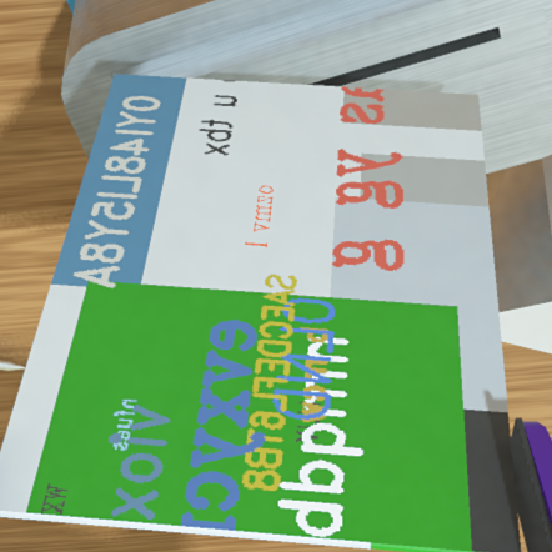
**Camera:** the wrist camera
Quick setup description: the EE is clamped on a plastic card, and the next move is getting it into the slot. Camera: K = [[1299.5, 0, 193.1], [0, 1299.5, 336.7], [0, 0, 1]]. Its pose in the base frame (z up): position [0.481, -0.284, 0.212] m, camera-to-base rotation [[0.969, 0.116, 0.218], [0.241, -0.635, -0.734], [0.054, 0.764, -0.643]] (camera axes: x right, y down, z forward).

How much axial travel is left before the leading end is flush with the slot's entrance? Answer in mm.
11.0 mm
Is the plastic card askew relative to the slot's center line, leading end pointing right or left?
Right
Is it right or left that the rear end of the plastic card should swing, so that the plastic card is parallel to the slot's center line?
Right
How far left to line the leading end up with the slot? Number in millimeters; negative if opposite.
-4.9
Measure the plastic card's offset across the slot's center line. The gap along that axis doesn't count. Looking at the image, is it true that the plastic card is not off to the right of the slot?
Yes
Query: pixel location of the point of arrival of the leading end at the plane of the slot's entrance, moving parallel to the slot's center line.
[290, 50]
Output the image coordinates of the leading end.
[294, 86]
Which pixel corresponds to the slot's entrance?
[326, 84]
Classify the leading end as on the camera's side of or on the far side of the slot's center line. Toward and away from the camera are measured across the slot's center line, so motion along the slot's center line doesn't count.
Camera's side
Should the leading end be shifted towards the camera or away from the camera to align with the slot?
Away
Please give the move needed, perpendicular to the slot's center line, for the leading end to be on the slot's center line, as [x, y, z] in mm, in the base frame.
[7.2, -4.2, 1.3]
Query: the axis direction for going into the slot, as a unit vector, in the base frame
[0.10, -0.15, -0.98]
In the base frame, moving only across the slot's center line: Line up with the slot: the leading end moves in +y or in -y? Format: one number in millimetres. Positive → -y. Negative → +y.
+4.2
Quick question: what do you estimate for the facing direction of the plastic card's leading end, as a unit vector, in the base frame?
[0.19, -0.09, -0.98]
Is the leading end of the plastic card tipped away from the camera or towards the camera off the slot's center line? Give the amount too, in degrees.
1 degree towards
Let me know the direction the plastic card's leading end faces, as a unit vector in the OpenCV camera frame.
[0.11, -0.67, 0.74]
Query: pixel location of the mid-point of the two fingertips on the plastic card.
[252, 440]
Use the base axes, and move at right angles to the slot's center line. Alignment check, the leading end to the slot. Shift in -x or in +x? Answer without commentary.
+x
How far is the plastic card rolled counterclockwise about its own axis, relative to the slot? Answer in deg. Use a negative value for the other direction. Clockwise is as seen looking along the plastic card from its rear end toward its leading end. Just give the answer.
-19
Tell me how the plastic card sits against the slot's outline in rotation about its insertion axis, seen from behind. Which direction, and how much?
Clockwise, 19 degrees
